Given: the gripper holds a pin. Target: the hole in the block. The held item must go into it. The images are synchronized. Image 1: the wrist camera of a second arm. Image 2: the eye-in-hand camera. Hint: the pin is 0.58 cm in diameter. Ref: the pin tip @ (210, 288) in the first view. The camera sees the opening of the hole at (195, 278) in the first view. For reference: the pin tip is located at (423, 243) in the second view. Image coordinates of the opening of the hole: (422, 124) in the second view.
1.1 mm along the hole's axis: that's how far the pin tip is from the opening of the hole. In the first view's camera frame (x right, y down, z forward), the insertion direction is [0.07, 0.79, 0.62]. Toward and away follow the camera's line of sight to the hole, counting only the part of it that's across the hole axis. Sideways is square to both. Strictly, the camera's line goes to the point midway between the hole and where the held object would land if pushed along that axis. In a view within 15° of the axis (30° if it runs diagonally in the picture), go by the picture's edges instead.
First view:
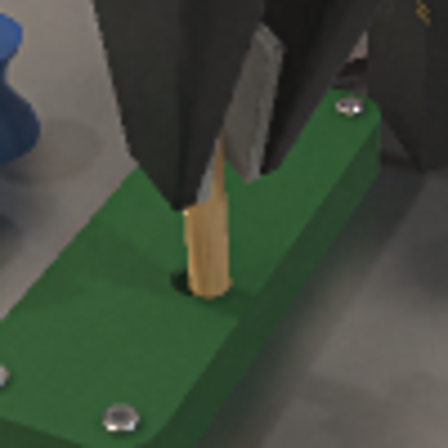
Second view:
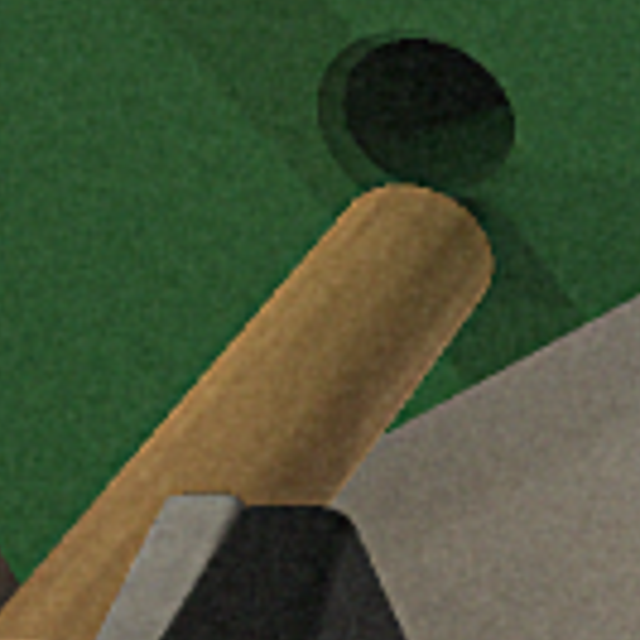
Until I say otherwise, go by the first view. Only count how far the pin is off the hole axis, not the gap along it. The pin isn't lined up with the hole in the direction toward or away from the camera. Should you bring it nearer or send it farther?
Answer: Farther

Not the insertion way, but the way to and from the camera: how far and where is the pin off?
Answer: 3.9 mm too close to the camera

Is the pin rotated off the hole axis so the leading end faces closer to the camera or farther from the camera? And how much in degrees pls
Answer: 0°
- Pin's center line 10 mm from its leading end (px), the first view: (206, 234)
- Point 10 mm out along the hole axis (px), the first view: (191, 224)
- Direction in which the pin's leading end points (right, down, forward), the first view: [0.07, 0.79, 0.62]
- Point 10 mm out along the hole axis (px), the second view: (308, 256)
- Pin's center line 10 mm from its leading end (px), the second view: (310, 385)
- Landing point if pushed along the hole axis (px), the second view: (435, 228)
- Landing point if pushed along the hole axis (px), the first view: (210, 294)
